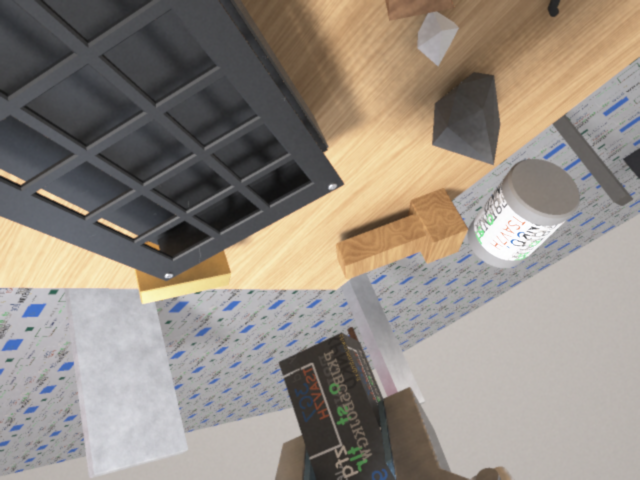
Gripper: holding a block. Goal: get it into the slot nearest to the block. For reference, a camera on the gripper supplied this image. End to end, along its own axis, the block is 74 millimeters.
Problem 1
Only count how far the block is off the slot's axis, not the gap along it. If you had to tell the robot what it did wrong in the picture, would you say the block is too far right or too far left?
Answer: I'd say it's too far left.
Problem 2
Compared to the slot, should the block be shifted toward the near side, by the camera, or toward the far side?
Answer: Toward the far side, 8.2 mm.
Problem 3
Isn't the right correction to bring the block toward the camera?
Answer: No
